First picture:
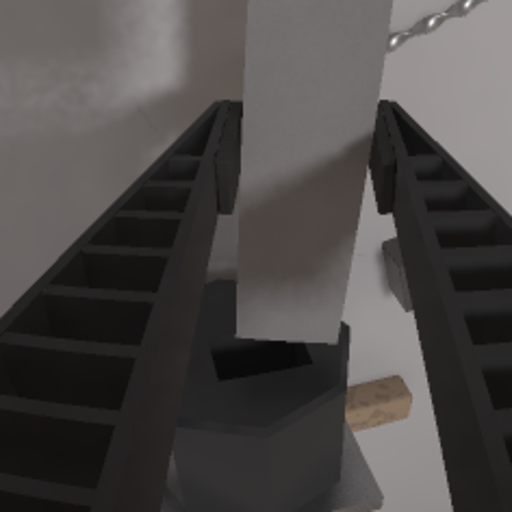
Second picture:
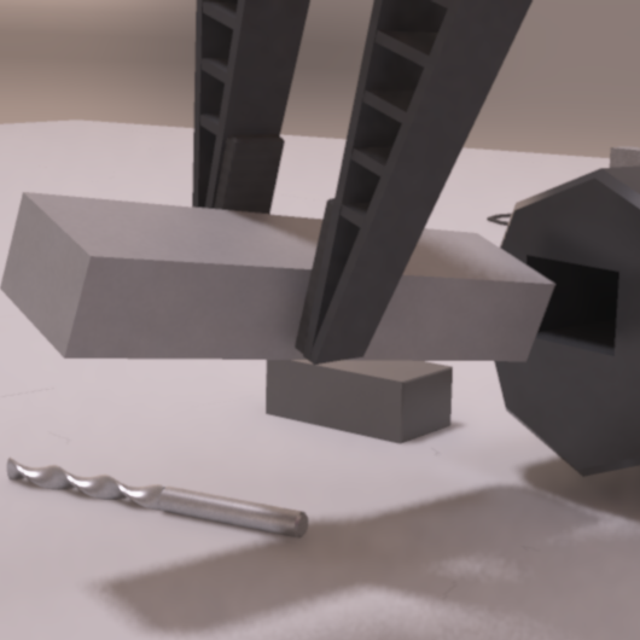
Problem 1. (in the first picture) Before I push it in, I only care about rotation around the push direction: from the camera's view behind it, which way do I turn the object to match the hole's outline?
Counterclockwise
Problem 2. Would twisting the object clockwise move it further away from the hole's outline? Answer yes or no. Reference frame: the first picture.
Yes
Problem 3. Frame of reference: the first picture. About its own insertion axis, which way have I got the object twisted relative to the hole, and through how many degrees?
Clockwise, through 17 degrees.
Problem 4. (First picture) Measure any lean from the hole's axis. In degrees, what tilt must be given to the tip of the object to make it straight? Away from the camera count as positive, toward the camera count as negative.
-6°
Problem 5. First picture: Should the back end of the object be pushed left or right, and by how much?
Left, 4°
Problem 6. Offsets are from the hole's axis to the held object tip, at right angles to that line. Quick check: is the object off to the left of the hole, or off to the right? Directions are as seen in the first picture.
It's off to the right.
